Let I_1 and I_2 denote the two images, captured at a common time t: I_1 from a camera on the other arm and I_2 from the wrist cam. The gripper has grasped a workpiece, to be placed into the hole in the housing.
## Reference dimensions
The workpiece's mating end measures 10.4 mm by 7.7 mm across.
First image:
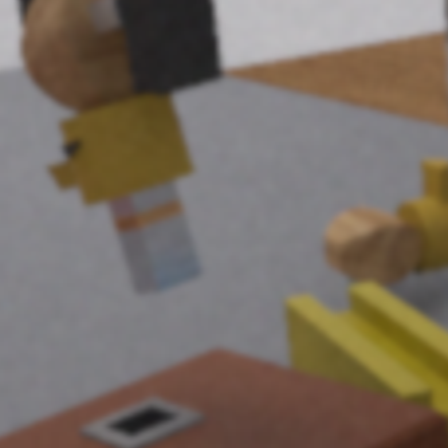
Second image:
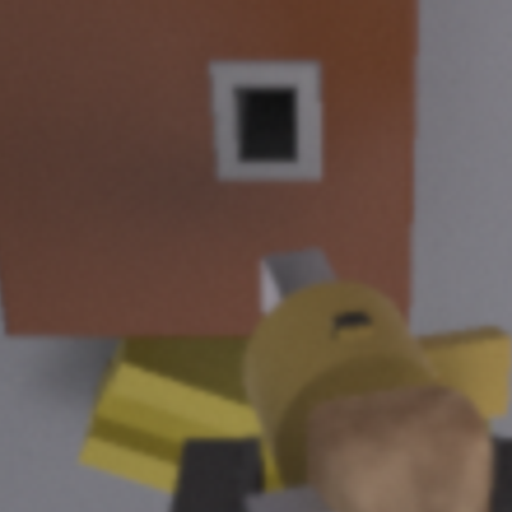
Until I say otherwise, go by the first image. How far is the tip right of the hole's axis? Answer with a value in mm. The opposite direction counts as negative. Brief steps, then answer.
Tip at (170, 285), hole at (141, 421)
Gap along the axis ≈ 21.4 mm
Pushed straight in, it lands at (182, 393)
Its miss has a component of 43.9 px right
Scale that way ≈ 5.44 px/mm
Offset = 43.9 / 5.44 = 8.1 mm
Answer: 8.1

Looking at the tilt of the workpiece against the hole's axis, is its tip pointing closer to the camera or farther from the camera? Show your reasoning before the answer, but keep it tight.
If it were straight, the workpiece would be seen about 73° from end-on
It's seen about 84° from end-on
Its back end leans 84 - 73 = 11° farther from the camera, so its tip points closer to the camera
Answer: Closer

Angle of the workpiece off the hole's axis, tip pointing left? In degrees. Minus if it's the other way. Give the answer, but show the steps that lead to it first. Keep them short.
Tip at (170, 285)
50 mm back along its center line: (89, 24)
If it were straight, that would be at (138, 15)
The difference has a component of 50.2 px left
At about 5.63 px/mm, that's 50.2 / 5.63 = 8.9 mm
Its back end leans asin(8.9 / 50) = 10° that way, so its tip points right
Answer: -10

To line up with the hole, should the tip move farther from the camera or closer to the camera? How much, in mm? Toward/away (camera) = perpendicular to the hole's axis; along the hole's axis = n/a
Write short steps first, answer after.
The first image: tip at (170, 285), hole at (141, 421)
The second image: tip at (291, 285), hole at (266, 124)
Let g be the gap along the axis, d the offset away from the first image's camera, and s the offset to the right in the first image
s ≈ 8.1 mm
In the first image it looks 23.9 mm out along the axis: 0.92 g + 0.38 d - 0.01 s = 23.9
In the second image it looks 5.3 mm across the axis (right is positive): 0.87 d - 0.49 s = 5.3
Solving: g = 21.7 mm, d = 10.7 mm
Answer: 10.7 mm closer

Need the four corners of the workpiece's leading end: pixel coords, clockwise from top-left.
(138, 295), (178, 279), (202, 275), (161, 292)

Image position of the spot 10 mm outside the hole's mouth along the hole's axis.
(135, 369)

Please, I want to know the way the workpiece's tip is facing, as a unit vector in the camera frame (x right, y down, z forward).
[0.29, 0.95, 0.09]

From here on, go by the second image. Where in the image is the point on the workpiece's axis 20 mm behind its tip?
(330, 367)

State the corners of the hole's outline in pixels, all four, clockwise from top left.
(234, 87), (295, 87), (297, 160), (238, 160)

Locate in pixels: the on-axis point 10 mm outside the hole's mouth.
(263, 157)

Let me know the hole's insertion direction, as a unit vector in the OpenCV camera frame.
[-0.02, -0.55, 0.83]

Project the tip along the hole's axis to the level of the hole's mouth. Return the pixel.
(295, 206)

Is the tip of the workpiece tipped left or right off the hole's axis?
Left

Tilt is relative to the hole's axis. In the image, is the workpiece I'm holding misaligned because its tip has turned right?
No
